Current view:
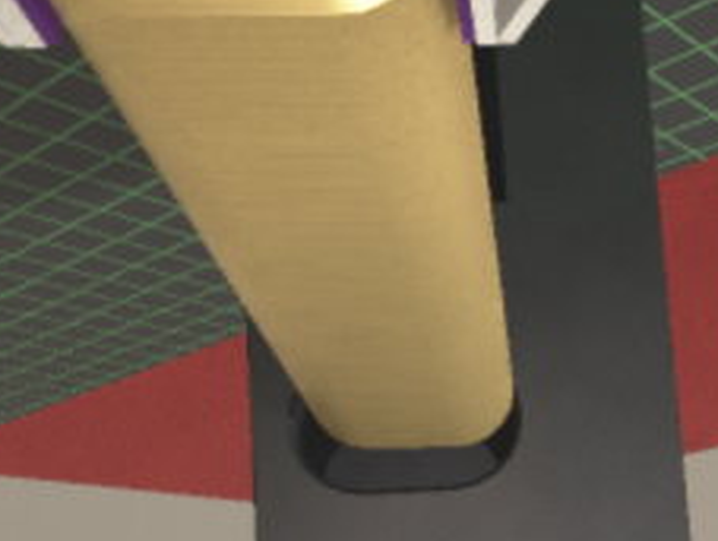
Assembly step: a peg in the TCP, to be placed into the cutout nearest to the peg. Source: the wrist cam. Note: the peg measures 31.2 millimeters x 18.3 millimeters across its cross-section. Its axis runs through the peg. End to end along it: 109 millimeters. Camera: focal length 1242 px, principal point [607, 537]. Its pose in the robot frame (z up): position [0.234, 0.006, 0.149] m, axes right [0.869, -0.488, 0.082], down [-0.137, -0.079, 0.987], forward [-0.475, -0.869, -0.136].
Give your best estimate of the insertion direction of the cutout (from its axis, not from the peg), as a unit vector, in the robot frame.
[-0.60, -0.80, 0.00]

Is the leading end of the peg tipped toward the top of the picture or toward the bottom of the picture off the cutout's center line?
down

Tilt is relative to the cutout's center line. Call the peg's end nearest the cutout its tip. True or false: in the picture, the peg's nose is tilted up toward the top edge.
False

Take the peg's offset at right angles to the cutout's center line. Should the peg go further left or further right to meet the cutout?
left

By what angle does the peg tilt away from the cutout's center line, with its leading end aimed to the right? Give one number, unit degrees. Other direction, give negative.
5.7

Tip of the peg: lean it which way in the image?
Left

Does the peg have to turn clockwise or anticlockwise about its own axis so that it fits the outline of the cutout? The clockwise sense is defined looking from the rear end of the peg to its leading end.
anticlockwise

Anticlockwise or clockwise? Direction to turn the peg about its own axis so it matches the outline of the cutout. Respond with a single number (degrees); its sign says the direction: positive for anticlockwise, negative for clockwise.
3.4

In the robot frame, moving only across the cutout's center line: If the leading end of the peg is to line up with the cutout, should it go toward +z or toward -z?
+z

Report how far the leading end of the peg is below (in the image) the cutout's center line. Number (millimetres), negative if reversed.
-4

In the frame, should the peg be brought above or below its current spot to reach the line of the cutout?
Below

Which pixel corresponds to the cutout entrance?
[405, 418]

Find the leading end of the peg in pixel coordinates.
[413, 392]

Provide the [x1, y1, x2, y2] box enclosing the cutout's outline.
[293, 349, 515, 488]

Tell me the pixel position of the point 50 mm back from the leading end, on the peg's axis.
[361, 253]

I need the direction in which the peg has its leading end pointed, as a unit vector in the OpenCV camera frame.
[-0.03, 0.21, 0.98]

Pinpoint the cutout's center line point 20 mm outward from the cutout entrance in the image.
[401, 384]

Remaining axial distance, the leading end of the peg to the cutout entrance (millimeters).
Unclear from nearly end-on: probably 0 to 6 mm. A side view would help.

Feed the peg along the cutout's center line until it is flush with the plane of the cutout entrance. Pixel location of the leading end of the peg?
[413, 395]

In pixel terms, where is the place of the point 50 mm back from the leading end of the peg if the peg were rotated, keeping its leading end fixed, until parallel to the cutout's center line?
[404, 281]

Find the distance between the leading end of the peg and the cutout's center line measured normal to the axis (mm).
4 mm
